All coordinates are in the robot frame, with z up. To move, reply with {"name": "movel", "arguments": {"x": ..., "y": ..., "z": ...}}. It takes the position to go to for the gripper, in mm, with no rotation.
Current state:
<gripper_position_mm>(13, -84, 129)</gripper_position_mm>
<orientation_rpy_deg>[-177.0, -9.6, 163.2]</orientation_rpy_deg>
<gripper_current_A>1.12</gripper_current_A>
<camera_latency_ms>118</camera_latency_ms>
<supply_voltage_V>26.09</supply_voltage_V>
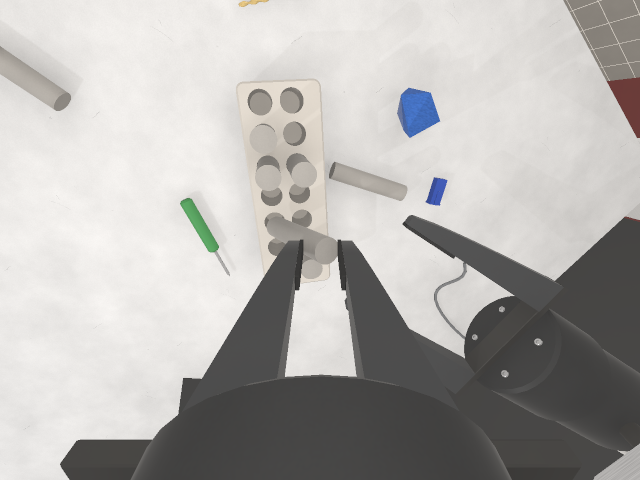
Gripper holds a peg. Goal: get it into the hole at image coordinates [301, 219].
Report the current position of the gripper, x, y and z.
(13, -84, 129)
